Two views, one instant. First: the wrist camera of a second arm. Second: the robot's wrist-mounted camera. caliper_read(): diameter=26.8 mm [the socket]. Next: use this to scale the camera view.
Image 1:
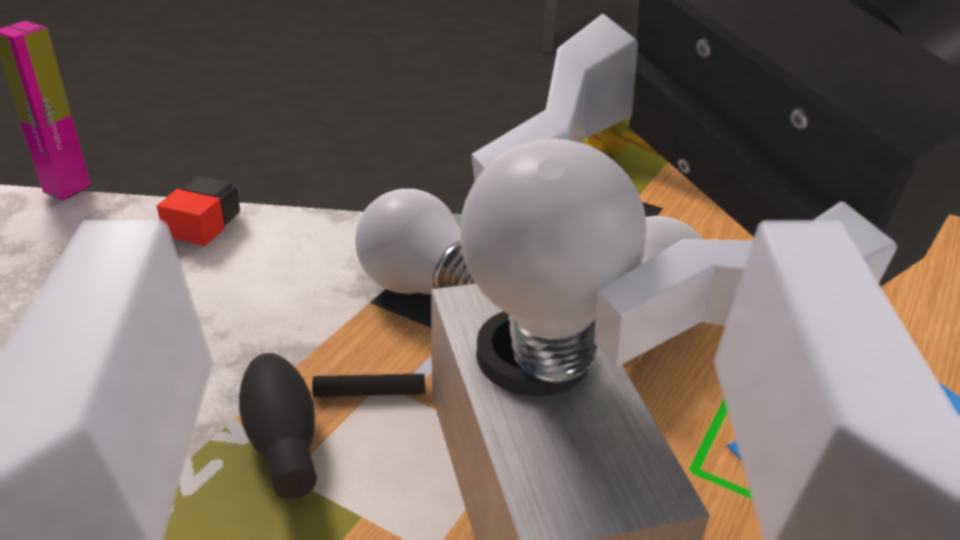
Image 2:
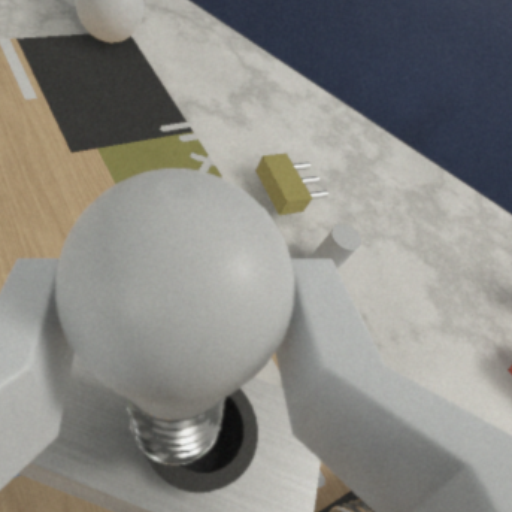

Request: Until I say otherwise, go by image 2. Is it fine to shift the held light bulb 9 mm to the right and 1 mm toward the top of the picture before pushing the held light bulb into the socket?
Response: Not yet. Swing the held light bulb's back end 11° to the right and 15° toward the bottom of the picture, pivoting on its leading end. Then make that move, and push it straight in.
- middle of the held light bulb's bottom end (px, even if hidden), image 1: (555, 346)
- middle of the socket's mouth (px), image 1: (534, 342)
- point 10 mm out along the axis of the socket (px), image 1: (536, 317)
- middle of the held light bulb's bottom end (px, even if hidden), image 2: (175, 422)
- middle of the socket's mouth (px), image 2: (202, 425)
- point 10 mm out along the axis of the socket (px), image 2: (210, 417)
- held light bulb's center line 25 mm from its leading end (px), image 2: (175, 373)
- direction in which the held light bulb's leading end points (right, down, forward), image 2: [-0.01, 0.72, 0.70]
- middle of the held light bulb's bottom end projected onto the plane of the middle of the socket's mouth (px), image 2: (172, 426)
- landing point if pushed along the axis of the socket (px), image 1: (553, 358)
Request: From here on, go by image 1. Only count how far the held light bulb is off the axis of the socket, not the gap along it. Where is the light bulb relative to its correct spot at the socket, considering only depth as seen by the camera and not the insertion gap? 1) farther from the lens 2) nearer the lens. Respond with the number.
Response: 2
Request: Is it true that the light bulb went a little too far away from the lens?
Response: No
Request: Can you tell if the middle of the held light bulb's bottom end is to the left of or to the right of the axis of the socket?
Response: right
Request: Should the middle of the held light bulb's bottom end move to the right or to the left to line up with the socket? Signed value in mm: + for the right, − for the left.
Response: -6
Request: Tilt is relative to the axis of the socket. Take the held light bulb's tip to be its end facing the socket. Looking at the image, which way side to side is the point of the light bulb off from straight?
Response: Right
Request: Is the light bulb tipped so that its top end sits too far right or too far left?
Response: left
